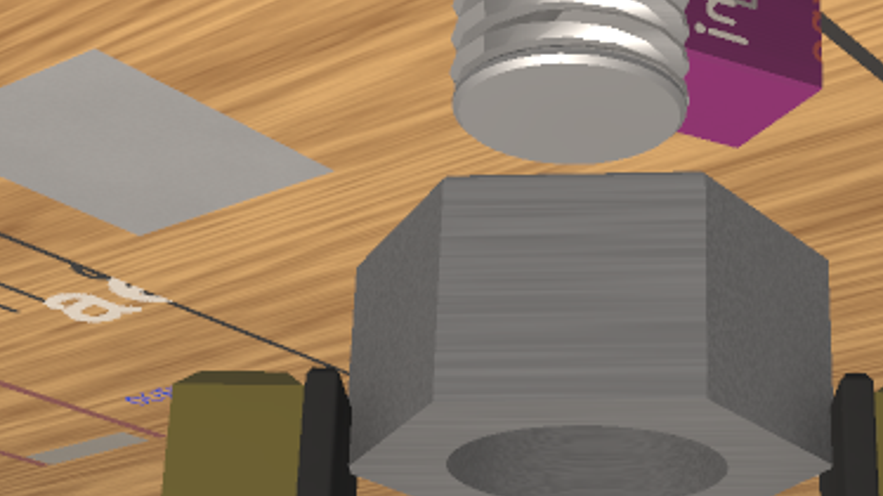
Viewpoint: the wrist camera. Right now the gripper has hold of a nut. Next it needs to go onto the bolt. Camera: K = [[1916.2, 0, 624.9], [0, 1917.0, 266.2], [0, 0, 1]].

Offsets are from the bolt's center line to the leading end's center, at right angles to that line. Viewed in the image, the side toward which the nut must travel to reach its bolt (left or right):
Left

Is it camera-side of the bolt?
Yes.
